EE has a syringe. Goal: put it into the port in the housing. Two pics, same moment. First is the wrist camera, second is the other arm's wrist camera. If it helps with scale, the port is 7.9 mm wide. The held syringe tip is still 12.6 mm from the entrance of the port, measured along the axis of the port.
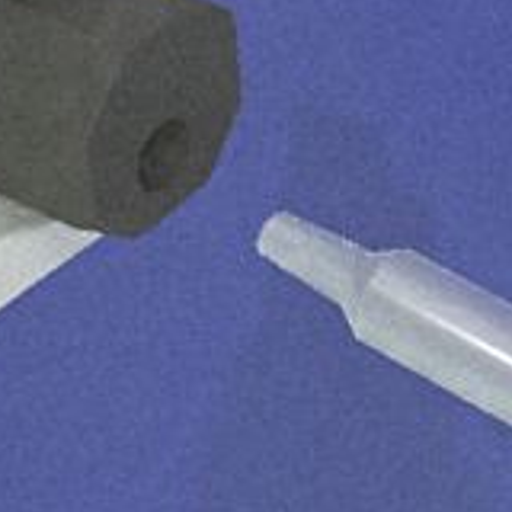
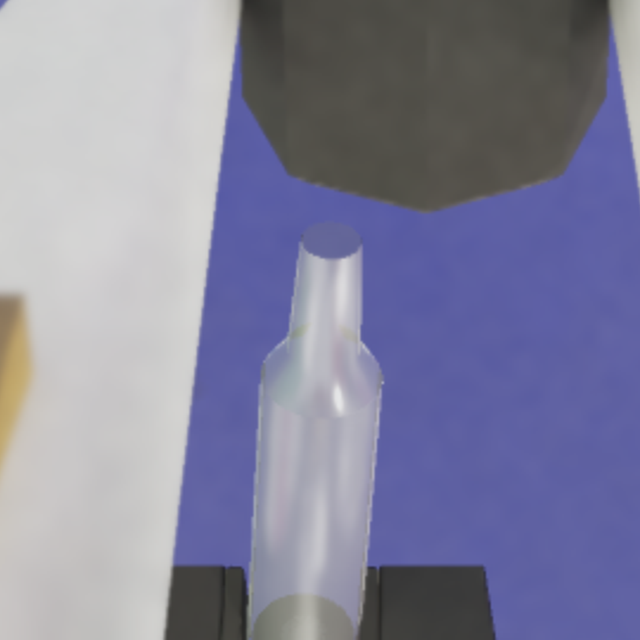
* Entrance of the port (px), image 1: (164, 155)
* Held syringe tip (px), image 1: (273, 232)
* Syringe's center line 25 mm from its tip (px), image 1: (487, 351)
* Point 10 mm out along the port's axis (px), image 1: (249, 192)
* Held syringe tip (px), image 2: (331, 240)
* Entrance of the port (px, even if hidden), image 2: (377, 115)
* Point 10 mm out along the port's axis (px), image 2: (377, 224)
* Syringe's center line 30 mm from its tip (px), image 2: (310, 532)
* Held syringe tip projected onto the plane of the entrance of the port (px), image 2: (328, 105)
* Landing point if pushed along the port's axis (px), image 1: (167, 185)

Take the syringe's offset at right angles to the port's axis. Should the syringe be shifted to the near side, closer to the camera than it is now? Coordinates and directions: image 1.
Yes

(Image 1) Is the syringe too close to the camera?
No.

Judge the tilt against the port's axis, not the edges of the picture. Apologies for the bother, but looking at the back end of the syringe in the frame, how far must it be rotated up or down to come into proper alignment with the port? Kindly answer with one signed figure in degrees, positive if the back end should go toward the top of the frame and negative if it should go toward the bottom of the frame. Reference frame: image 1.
+4°

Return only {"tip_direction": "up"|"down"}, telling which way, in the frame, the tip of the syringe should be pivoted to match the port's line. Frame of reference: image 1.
{"tip_direction": "down"}
